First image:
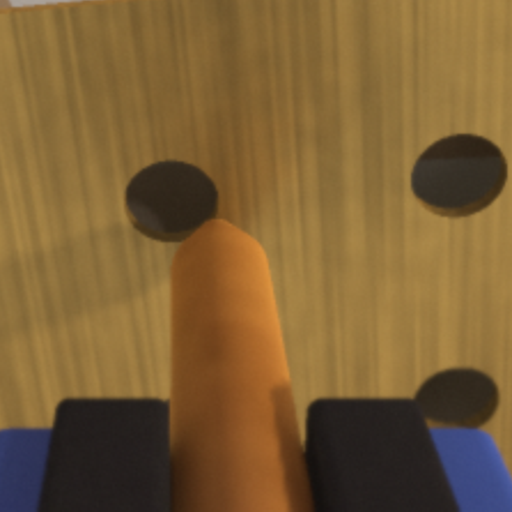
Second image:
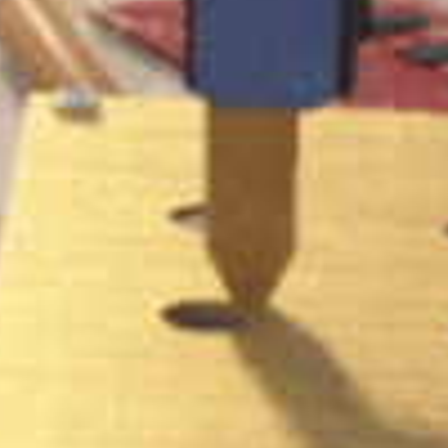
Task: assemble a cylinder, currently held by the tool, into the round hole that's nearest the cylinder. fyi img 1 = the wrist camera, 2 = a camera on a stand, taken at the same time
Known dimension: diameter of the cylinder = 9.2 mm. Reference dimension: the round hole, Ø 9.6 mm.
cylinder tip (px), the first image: [216, 234]
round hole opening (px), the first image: [171, 202]
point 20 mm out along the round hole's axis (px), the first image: [170, 366]
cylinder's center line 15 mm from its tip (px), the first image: [226, 346]
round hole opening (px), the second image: [208, 316]
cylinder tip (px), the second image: [250, 301]
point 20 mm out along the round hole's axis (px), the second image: [219, 121]
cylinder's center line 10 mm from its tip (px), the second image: [251, 205]
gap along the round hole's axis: 0.2 mm
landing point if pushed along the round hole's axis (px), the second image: [250, 303]
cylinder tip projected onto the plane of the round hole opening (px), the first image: [216, 232]
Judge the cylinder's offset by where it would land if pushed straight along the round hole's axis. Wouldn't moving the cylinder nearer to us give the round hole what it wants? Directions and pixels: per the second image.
Yes
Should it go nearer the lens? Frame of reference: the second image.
Yes
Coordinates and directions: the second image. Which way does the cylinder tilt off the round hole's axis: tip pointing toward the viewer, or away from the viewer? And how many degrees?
0 degrees
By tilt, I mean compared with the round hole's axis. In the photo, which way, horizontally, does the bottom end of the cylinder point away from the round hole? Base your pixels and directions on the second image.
Right
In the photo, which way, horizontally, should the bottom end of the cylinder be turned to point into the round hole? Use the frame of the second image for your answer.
Left
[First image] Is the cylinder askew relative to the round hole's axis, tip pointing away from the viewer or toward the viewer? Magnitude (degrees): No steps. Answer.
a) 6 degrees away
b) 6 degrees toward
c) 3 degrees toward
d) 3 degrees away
d
